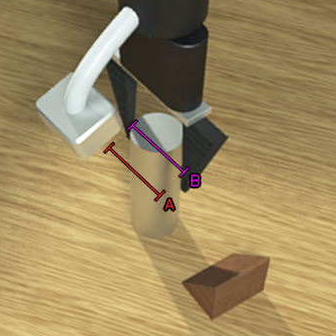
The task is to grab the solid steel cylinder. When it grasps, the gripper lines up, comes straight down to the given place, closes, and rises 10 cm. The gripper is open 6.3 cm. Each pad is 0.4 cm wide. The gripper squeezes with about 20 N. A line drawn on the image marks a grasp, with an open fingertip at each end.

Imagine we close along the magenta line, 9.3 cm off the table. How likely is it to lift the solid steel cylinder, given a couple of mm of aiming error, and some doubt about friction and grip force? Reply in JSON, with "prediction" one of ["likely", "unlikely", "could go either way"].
{"prediction": "likely"}
